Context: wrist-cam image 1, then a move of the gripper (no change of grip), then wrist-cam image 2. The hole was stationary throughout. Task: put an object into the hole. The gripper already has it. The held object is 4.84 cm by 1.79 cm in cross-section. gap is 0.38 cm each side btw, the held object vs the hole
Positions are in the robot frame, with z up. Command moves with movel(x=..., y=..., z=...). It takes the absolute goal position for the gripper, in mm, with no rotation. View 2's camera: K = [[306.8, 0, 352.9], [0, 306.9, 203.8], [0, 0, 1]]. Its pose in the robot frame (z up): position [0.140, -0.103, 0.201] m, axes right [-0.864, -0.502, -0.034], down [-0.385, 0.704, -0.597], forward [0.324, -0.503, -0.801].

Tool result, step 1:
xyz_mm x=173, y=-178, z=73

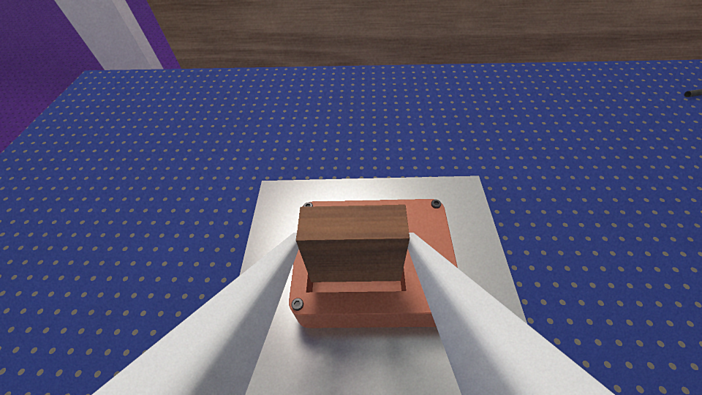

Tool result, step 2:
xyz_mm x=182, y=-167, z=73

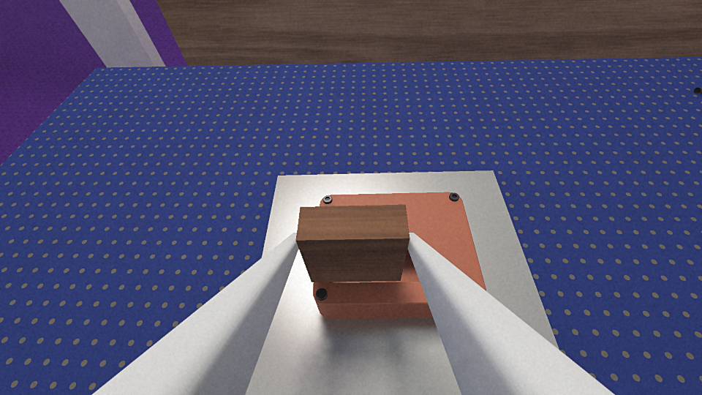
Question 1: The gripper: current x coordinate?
182 mm
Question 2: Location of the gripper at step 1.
x=173, y=-178, z=73
